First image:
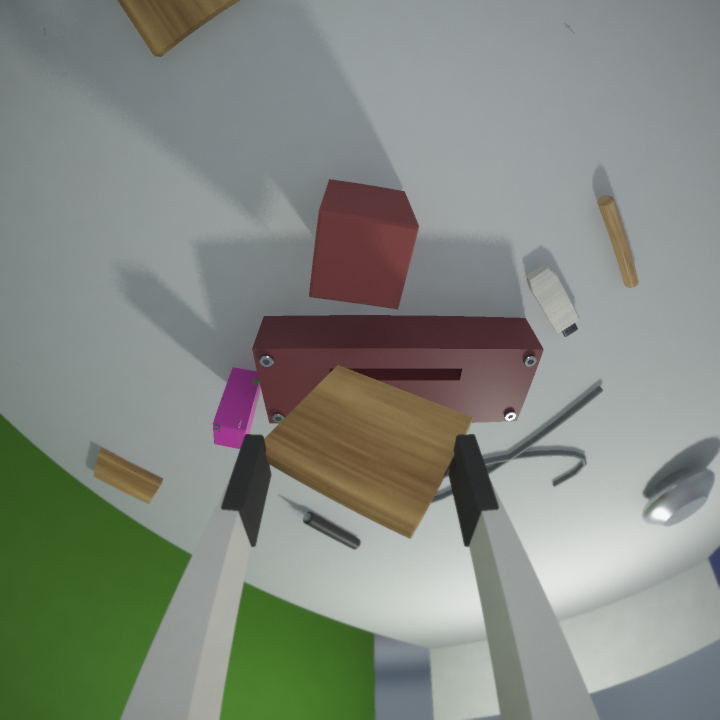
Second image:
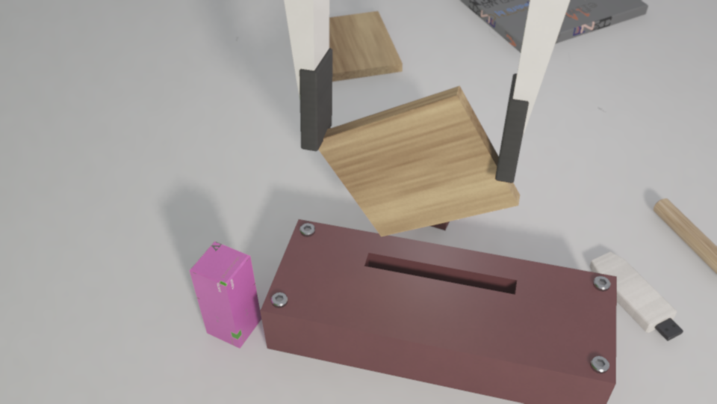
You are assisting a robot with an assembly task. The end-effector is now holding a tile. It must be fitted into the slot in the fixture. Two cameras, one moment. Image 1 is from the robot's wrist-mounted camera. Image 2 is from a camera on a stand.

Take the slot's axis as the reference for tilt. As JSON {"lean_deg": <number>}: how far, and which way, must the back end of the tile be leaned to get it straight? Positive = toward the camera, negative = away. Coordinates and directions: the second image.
{"lean_deg": 3.7}
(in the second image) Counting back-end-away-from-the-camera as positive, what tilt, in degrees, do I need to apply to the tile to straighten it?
-3.7 degrees
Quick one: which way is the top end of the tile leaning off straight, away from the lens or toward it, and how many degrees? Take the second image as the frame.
Away from the lens, 3.7°
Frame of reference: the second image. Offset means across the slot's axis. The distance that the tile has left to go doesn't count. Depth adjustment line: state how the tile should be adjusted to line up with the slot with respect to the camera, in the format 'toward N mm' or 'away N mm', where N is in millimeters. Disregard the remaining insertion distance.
toward 9 mm
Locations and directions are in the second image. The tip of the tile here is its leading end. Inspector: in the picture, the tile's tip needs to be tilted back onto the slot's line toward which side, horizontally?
Left
